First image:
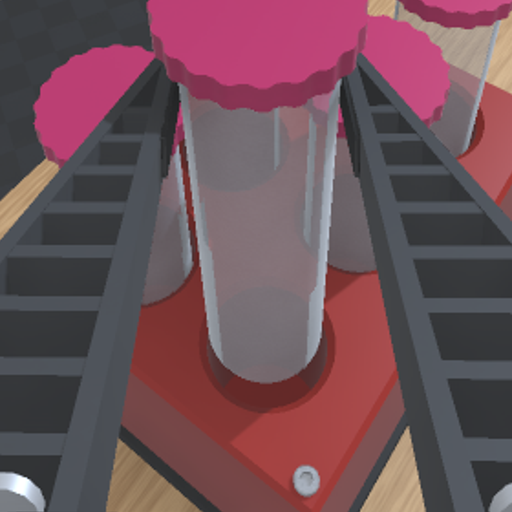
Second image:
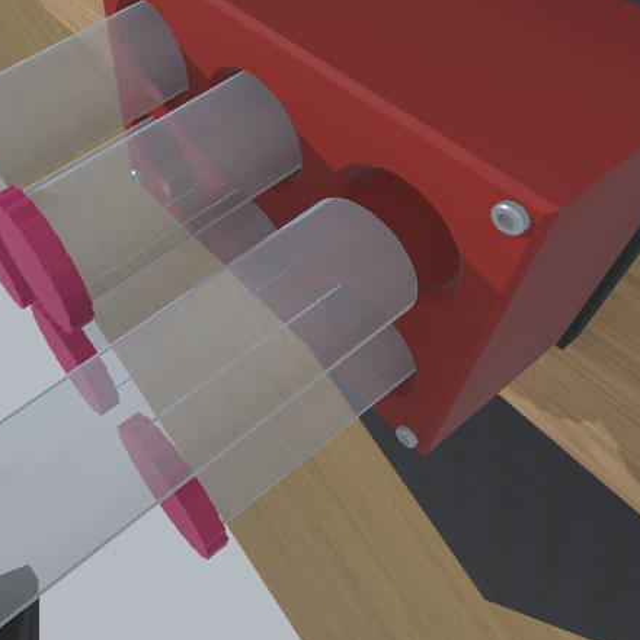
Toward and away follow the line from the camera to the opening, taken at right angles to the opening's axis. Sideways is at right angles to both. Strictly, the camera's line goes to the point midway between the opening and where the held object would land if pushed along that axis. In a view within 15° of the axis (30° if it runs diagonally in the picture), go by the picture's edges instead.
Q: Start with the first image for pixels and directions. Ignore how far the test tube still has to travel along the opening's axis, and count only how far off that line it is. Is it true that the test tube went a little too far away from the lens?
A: Yes

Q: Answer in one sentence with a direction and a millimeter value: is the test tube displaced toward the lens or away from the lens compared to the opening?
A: It is displaced 0.8 mm away from the lens.

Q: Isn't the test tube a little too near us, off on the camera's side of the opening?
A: No
